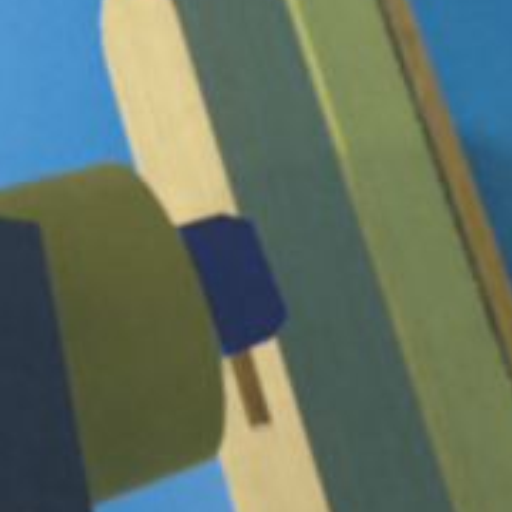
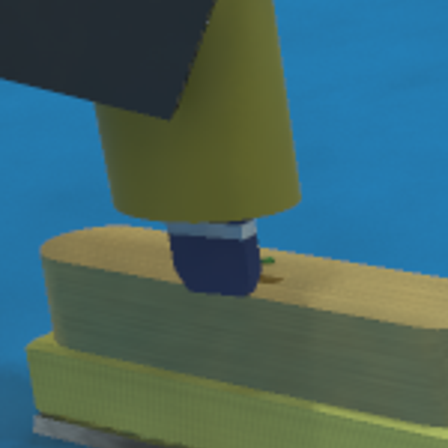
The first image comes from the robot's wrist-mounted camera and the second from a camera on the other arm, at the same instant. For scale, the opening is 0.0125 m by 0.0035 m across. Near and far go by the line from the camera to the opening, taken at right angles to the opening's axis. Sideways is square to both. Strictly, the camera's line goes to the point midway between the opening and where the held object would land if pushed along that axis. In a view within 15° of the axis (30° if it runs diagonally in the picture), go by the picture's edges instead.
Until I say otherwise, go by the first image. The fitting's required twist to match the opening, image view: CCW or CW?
CW
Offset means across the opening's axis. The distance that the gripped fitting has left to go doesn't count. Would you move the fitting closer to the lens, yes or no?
No
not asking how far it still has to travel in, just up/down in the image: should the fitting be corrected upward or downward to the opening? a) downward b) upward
a
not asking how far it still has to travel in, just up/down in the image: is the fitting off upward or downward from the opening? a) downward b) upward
b
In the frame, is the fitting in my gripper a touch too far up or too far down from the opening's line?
up
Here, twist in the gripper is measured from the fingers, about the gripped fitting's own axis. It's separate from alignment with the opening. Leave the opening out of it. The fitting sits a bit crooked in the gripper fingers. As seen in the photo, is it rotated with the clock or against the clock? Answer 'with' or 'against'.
with
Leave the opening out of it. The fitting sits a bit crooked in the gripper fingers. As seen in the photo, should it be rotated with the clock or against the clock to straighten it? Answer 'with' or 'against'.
against
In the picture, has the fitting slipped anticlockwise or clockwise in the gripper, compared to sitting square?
clockwise
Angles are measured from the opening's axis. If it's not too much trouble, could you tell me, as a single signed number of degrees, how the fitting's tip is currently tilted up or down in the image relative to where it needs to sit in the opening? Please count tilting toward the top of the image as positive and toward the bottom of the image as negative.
+2°
